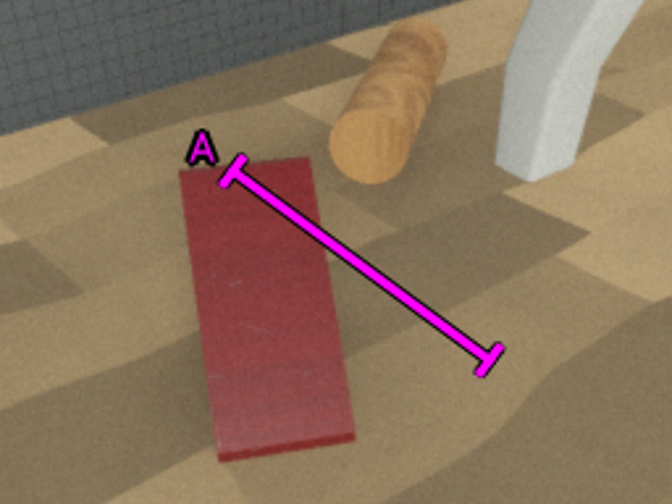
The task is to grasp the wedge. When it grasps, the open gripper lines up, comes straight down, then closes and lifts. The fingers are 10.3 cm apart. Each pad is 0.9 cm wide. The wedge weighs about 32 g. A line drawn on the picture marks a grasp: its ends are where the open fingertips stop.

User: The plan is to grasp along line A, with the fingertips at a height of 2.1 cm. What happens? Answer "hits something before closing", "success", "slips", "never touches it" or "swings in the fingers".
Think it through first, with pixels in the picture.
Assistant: Open fingertips: [232, 171] and [489, 360]
Way in: clear.
The fingers overlap it by 2.3 cm from their tips.
They meet a corner or a slope.
That's too steep for friction to hold.
Answer: slips
